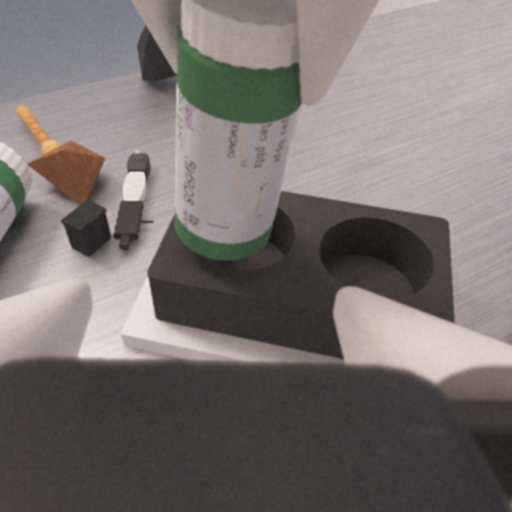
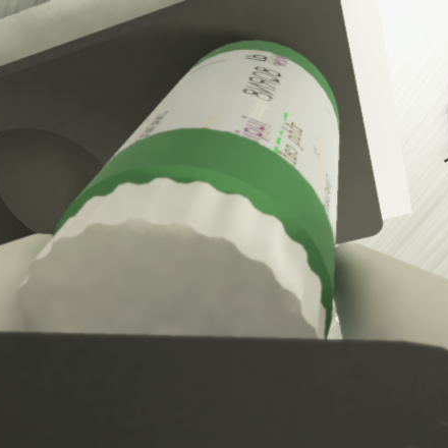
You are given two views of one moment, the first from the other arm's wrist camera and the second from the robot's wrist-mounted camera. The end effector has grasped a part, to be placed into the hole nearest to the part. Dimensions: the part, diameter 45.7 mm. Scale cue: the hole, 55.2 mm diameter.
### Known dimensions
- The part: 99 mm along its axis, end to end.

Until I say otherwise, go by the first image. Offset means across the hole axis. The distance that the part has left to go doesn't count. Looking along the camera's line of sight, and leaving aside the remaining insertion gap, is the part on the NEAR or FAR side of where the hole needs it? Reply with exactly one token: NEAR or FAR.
NEAR

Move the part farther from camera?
Yes

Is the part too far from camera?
No

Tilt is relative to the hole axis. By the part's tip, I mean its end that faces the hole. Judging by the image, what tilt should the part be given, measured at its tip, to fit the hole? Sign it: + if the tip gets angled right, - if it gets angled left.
5.1°

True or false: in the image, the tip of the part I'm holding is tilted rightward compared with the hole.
False

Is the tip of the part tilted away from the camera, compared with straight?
Yes

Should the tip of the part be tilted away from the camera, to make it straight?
No

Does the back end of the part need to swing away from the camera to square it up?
Yes

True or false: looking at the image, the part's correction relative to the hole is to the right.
True
